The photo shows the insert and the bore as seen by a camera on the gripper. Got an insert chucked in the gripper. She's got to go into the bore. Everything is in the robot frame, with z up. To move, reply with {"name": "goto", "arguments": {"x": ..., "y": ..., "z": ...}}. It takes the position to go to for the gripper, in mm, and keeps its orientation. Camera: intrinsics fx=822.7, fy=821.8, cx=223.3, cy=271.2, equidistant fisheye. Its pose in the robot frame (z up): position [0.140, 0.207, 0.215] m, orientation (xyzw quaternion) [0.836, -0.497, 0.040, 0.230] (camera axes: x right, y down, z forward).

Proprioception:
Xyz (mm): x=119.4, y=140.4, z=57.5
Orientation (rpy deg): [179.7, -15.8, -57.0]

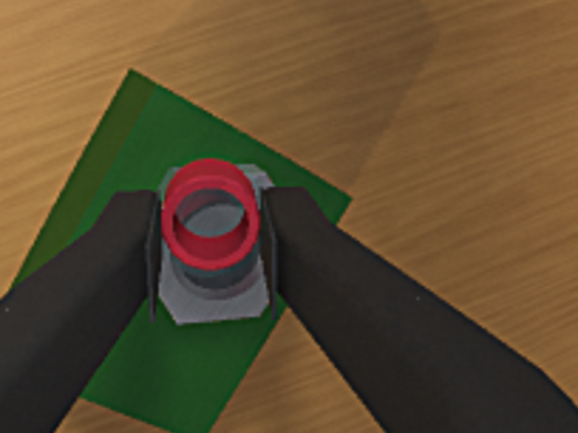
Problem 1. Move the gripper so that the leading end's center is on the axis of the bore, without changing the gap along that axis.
{"name": "goto", "arguments": {"x": 110.6, "y": 130.2, "z": 57.5}}
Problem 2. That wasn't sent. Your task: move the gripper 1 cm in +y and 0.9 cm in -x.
{"name": "goto", "arguments": {"x": 110.4, "y": 150.4, "z": 57.5}}
